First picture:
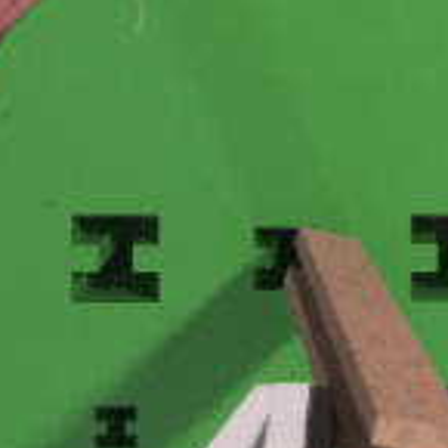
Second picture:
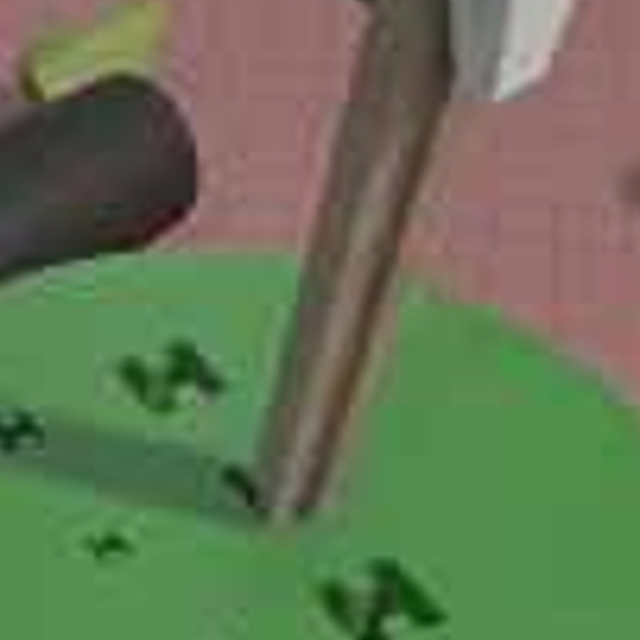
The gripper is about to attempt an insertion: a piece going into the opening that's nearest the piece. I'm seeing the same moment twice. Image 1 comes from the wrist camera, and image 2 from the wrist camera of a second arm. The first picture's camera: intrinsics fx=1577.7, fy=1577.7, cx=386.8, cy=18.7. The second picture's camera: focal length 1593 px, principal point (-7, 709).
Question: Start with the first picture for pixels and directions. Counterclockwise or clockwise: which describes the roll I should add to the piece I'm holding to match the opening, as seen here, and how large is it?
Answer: Counterclockwise, 15°.
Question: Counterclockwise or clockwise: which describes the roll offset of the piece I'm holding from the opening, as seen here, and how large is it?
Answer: Clockwise, 15°.
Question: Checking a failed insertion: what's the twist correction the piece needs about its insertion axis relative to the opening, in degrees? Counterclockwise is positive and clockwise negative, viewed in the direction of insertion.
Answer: 15°
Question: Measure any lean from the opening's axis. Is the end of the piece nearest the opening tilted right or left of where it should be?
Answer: left
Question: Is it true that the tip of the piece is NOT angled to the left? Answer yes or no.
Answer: no
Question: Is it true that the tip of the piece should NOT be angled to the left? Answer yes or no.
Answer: yes
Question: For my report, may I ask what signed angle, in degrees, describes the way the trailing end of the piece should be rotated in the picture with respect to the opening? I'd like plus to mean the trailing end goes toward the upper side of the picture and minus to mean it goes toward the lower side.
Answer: +2°
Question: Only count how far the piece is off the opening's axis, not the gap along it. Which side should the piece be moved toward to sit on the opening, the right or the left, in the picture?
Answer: left
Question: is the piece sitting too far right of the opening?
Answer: yes
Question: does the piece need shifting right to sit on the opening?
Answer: no
